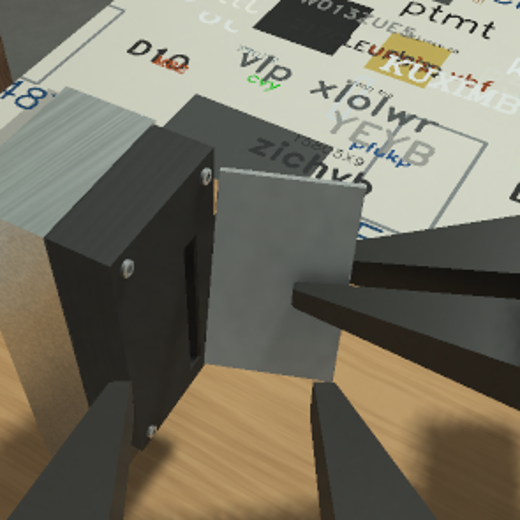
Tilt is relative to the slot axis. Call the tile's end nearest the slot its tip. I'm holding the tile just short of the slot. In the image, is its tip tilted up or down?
Down
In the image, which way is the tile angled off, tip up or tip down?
Tip down
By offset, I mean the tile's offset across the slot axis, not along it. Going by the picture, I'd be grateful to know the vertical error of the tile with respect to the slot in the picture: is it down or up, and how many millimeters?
Up, 12 mm
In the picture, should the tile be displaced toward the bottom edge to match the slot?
Yes
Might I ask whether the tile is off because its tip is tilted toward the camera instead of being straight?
Yes
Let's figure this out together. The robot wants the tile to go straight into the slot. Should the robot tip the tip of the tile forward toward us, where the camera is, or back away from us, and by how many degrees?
Back away from us, 12 degrees.
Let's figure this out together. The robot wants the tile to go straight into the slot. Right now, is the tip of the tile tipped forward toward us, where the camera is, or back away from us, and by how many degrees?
Forward toward us, 12 degrees.
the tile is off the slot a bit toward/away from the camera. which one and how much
toward, 20 mm
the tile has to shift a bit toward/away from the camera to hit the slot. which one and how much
away, 20 mm
